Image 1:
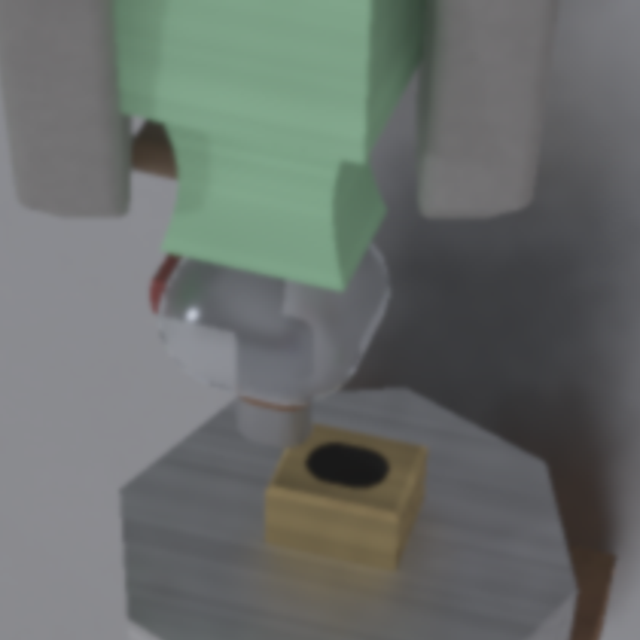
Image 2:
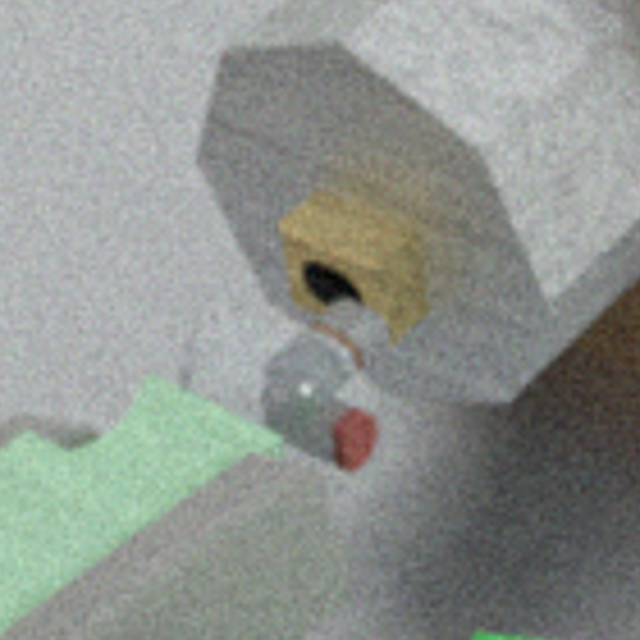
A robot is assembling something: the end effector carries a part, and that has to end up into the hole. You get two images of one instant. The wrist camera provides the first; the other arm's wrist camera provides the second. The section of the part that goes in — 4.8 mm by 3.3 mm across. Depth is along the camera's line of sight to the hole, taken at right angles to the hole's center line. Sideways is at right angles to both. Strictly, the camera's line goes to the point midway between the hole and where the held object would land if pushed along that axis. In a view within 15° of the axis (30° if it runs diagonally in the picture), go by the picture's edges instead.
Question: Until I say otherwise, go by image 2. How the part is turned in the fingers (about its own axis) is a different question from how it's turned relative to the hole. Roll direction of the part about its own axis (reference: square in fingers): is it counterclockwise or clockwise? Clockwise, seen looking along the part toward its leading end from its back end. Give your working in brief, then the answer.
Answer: Across its leading end, its midline runs from (335, 309) to (391, 335)
Square in the fingers, that would run from (338, 319) to (388, 325)
So it's rolled about 20° clockwise
Final answer: Clockwise

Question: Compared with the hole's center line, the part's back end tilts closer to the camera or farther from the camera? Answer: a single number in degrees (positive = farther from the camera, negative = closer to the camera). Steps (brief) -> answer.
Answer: If it were straight, the part would be seen about 56° from end-on
It's seen about 56° from end-on
Its back end leans 56 - 56 = 0°
Final answer: 0

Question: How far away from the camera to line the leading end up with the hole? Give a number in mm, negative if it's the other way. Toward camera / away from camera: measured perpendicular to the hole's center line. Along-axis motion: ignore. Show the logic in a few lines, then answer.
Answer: Image 2: leading end at (363, 322), hole at (332, 287)
Image 1: leading end at (274, 428), hole at (347, 465)
Let g be the gap along the axis, d the offset away from image 2's camera, and s the offset downward in image 2
s ≈ 3.2 mm
In image 2 it looks 0.0 mm out along the axis: 0.83 g + 0.56 d - 0.01 s = 0.0
In image 1 it looks -4.7 mm across the axis (right is positive): 0.82 d - 0.57 s = -4.7
Solving: g = 2.4 mm, d = -3.5 mm
Final answer: 3.5

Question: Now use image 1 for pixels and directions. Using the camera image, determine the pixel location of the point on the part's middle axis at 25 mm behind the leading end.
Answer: (274, 71)

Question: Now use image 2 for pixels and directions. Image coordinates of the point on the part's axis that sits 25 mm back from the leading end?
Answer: (118, 541)

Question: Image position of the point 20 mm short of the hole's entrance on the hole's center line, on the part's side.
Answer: (140, 455)

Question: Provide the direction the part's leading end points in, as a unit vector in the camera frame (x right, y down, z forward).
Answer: [0.55, -0.61, 0.58]

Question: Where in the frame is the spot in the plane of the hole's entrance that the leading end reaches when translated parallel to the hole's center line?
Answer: (384, 303)

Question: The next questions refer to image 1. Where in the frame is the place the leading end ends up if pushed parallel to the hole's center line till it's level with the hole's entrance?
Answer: (274, 456)
